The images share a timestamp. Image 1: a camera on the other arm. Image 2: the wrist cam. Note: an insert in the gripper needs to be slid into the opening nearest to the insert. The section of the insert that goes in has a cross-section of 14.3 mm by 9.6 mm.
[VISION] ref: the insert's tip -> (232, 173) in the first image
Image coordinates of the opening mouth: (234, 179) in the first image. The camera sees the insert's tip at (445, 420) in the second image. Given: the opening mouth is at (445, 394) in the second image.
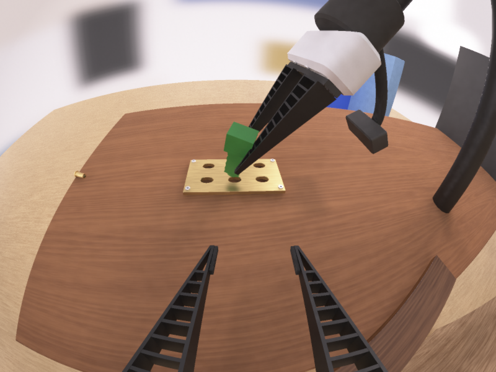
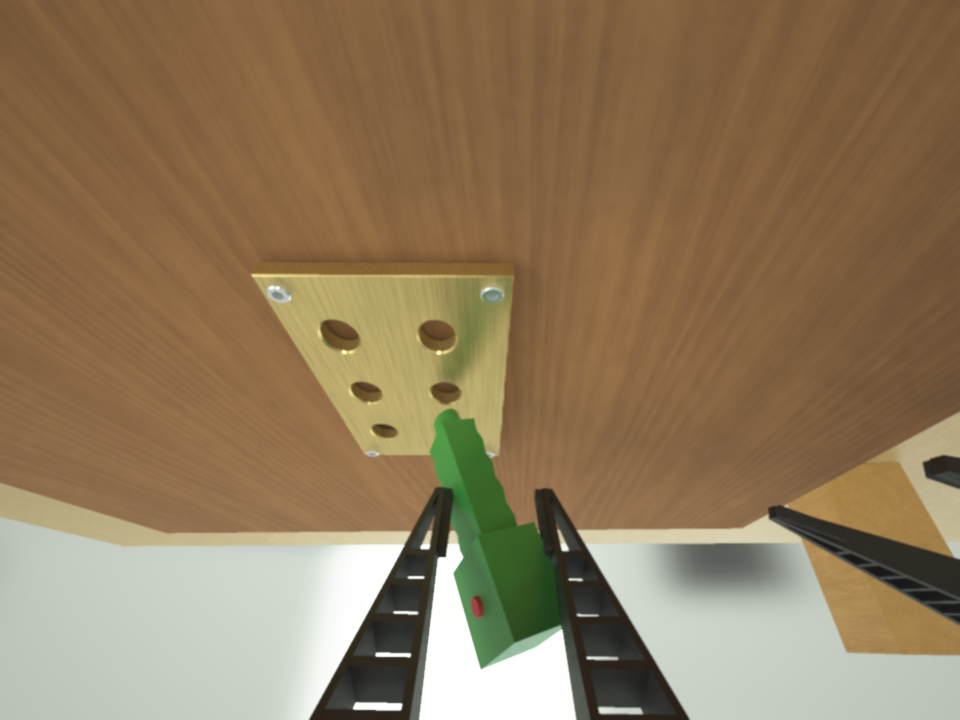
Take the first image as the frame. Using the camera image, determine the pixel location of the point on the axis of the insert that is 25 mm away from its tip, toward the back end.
(235, 162)

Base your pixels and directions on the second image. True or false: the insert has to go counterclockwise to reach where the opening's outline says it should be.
True.

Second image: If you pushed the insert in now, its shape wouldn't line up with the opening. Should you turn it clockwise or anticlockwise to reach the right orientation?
Turn it anticlockwise.

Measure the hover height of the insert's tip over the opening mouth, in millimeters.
9.3

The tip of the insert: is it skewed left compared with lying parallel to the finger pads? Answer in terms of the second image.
Yes

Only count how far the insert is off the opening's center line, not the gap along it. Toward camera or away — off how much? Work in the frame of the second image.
3.3 mm away from the camera.

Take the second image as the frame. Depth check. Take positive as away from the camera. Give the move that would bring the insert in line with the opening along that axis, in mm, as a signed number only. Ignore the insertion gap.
-3.3

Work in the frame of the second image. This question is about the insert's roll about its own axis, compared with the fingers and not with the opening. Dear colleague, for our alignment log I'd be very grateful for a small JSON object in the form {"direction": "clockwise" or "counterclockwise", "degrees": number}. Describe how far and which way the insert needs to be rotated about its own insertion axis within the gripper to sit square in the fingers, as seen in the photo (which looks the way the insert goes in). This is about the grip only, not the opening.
{"direction": "counterclockwise", "degrees": 19}

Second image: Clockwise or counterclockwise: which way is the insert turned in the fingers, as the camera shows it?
clockwise

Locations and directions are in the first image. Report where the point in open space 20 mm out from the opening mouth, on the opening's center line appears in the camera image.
(234, 166)

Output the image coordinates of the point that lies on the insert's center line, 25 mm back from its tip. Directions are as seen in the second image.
(466, 478)

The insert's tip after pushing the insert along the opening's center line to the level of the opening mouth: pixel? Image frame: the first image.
(232, 179)

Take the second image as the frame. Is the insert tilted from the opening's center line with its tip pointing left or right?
Left

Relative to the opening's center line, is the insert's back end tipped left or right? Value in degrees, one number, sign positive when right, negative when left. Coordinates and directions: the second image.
20

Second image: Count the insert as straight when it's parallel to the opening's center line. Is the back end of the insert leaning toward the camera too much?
Yes

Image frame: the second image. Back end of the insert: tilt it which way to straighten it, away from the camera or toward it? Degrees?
Away from the camera, 10°

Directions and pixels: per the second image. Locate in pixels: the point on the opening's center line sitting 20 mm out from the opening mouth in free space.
(442, 443)

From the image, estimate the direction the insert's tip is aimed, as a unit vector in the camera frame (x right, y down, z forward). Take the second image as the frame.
[-0.34, -0.70, 0.63]

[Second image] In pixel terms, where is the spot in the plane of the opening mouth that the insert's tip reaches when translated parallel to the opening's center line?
(447, 398)
